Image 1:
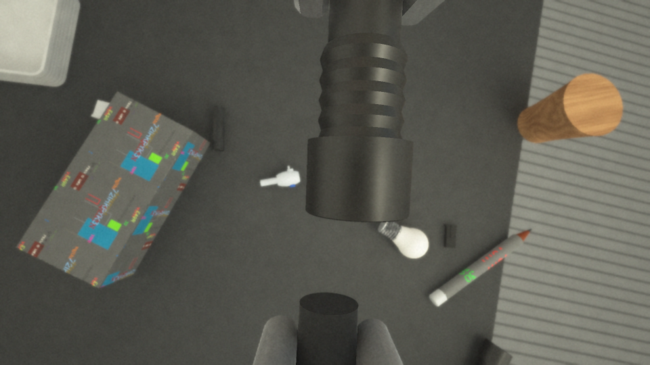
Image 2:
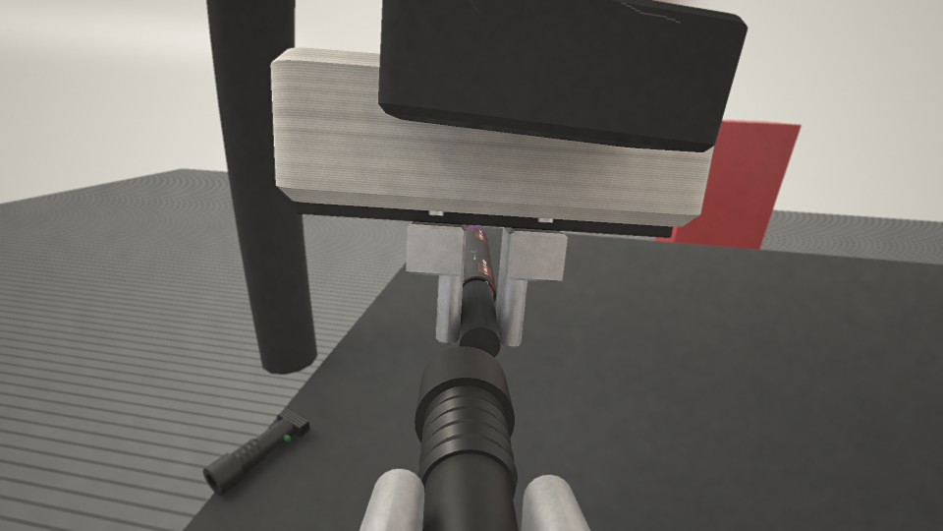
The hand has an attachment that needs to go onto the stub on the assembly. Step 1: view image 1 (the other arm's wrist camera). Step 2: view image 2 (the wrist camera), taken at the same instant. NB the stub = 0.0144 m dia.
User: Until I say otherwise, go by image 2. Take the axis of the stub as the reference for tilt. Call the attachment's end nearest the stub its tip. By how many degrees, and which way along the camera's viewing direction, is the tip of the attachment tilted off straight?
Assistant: 6.3° away from the camera

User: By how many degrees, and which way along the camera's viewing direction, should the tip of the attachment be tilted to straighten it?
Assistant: 6.3° toward the camera

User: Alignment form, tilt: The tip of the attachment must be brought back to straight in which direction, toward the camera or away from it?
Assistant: The tip must be brought back 6.3° toward the camera.

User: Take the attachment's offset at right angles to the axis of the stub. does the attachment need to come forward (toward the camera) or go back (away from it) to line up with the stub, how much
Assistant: back, 0.6 mm

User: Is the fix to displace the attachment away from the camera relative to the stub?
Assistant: Yes

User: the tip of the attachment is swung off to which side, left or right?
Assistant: left

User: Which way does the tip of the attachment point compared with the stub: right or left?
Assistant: Left

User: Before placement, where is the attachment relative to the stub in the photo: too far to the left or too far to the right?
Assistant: It's too far to the left.

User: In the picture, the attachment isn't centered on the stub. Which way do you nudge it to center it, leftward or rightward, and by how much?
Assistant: Rightward, 5.7 mm
